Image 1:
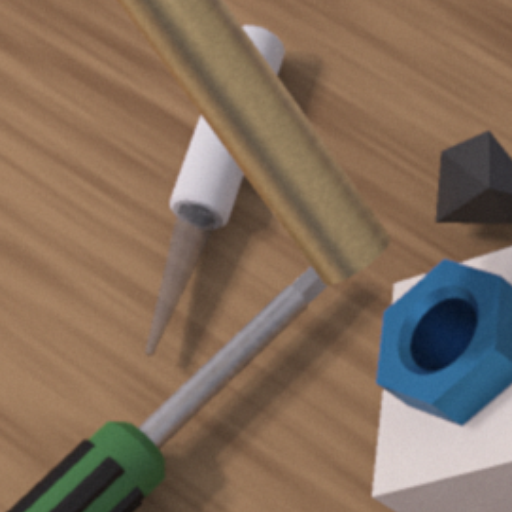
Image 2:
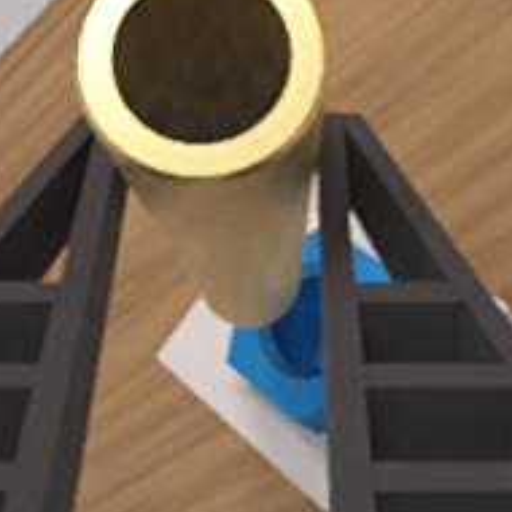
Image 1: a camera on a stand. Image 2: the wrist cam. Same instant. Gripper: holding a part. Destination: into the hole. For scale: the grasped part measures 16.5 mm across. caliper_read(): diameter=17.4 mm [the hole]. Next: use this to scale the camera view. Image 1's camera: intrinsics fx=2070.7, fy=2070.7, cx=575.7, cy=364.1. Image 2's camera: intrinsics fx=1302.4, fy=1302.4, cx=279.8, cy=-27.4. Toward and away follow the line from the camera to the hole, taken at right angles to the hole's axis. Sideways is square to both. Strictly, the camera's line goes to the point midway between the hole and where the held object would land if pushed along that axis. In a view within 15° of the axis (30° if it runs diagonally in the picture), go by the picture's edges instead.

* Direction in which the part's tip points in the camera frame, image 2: [0.00, 0.32, 0.95]
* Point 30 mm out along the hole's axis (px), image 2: [235, 264]
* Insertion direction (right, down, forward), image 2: [0.42, 0.49, 0.76]
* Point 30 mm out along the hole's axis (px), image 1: [350, 263]
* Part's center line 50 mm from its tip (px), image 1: [211, 56]
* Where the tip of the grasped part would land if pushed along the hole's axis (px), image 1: [438, 321]
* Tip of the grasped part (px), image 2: [249, 275]
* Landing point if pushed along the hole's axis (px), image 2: [318, 324]
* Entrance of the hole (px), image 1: [437, 329]
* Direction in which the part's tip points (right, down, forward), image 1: [0.53, 0.77, 0.36]
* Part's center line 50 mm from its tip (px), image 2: [240, 233]
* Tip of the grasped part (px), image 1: [357, 259]
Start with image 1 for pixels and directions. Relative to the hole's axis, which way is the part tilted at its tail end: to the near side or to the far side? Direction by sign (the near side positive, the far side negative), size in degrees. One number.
-24
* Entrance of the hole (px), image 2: [310, 318]
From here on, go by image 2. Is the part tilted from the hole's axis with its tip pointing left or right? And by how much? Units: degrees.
Left, 24 degrees
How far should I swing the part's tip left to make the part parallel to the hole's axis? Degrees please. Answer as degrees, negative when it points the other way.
-24
